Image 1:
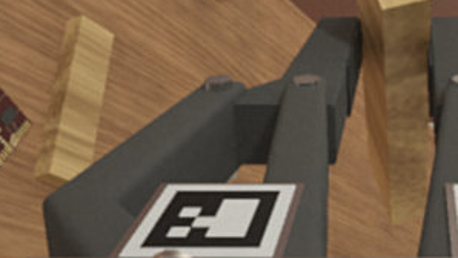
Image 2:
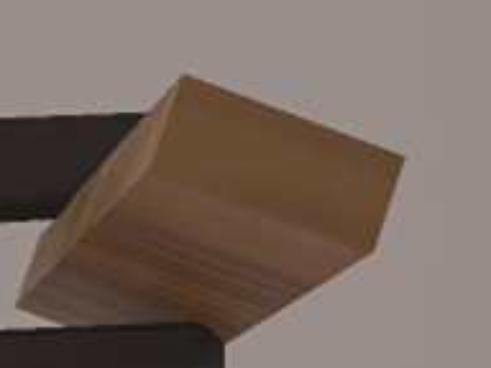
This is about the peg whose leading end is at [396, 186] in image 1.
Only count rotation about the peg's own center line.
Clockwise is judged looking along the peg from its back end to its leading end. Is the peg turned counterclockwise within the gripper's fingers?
Yes
